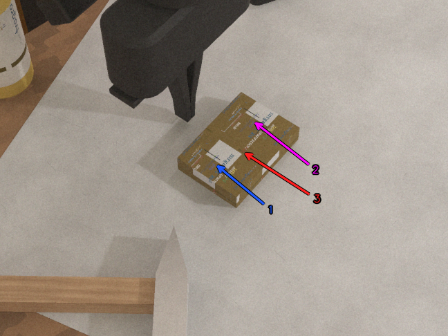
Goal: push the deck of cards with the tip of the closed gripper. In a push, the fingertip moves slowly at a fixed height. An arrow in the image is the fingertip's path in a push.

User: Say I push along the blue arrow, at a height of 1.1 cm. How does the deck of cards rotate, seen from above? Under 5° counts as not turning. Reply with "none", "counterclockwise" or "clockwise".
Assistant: clockwise
